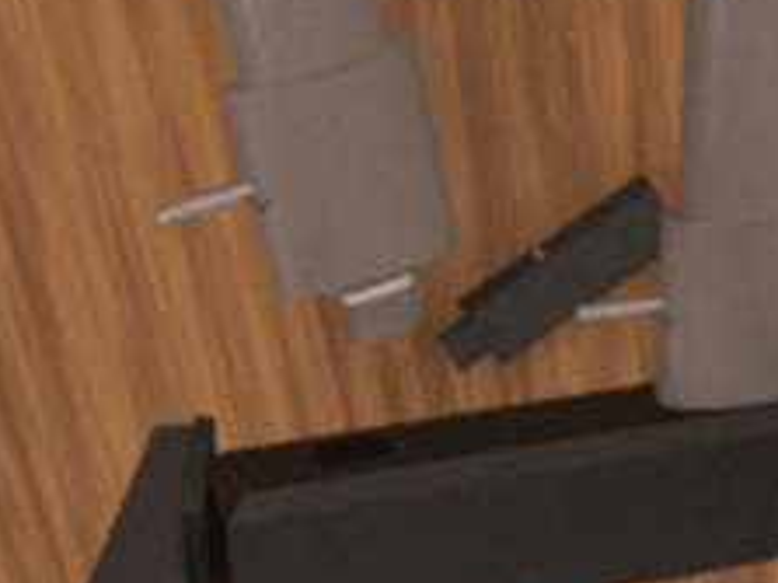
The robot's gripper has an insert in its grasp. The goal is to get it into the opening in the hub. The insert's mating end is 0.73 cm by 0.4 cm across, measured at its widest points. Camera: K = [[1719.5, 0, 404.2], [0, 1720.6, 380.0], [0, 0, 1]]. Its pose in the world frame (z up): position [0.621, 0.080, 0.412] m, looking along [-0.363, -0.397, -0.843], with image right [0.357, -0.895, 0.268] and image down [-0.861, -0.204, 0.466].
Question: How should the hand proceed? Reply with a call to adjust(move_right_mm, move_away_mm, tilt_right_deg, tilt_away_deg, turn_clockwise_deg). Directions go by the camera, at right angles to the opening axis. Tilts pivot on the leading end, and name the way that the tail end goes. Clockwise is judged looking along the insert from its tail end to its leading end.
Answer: adjust(-3.6, -1.0, 11, -4, 6)
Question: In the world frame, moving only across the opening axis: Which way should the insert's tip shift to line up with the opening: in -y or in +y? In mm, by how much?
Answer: 3 mm +y
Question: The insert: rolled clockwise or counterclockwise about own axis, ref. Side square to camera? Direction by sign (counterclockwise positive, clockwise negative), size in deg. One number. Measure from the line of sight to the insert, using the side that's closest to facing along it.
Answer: 16
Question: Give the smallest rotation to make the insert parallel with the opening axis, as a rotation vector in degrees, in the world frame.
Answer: [2, -6, -10]
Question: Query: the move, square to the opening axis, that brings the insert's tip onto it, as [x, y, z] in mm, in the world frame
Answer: [-1.4, 3.5, 0.1]
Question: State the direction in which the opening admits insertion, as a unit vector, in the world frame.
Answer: [-0.92, -0.38, 0.06]
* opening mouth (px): (351, 451)
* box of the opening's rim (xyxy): [308, 436, 394, 466]
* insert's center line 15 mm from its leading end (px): (345, 168)
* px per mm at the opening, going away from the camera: 5.2
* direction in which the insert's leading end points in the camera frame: [0.23, 0.90, 0.37]
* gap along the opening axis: 11 mm
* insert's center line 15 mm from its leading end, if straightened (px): (380, 166)
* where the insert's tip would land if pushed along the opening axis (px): (391, 444)
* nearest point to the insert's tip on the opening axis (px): (345, 336)
